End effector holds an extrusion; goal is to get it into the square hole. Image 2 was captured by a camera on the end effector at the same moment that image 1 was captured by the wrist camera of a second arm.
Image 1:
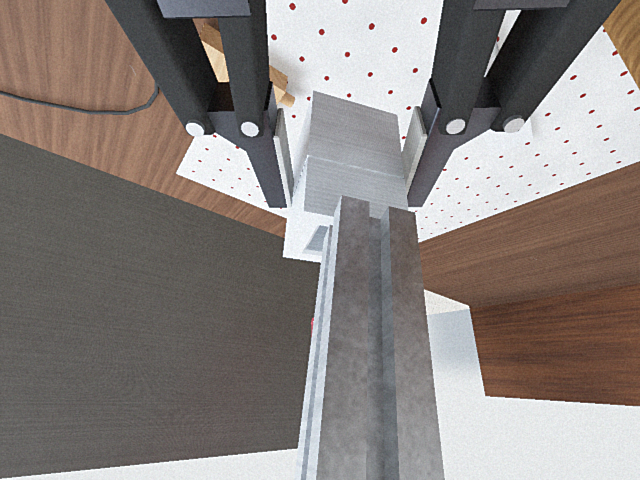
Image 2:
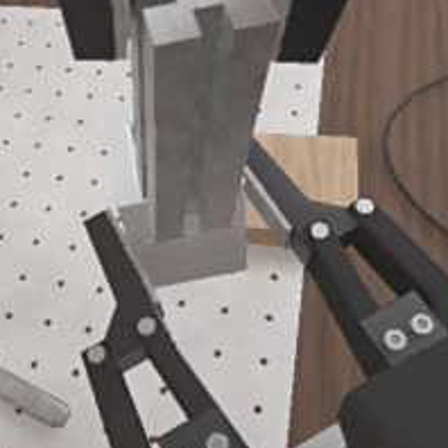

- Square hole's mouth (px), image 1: (340, 245)
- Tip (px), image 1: (365, 226)
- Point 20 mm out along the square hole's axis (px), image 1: (339, 300)
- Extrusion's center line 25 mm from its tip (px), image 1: (364, 309)
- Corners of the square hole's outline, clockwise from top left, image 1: (320, 227), (379, 237), (355, 260), (305, 252)
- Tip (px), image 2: (182, 200)
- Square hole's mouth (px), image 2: (169, 143)
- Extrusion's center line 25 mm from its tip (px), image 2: (186, 152)
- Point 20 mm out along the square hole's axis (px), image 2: (160, 98)
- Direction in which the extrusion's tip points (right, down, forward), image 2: [0.02, 0.52, 0.85]
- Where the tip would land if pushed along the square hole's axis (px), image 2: (184, 208)
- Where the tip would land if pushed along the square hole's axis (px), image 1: (365, 214)
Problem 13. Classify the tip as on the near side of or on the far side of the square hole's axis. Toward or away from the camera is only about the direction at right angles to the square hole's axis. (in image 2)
Near side
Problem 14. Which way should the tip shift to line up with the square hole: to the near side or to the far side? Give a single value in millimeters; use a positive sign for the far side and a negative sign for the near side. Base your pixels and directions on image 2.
22
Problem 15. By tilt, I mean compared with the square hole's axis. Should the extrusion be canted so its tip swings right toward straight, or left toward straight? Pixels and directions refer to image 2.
Right
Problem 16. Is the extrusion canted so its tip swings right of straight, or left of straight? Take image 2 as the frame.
Left
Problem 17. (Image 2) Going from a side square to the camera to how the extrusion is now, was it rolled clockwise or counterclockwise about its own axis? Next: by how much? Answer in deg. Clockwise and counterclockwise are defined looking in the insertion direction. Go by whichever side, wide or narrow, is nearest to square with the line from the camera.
19 degrees counterclockwise
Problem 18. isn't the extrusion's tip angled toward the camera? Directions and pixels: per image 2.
no
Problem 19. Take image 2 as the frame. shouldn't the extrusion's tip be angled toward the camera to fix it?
yes
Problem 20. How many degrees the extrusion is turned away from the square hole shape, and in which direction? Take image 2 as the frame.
4° counterclockwise
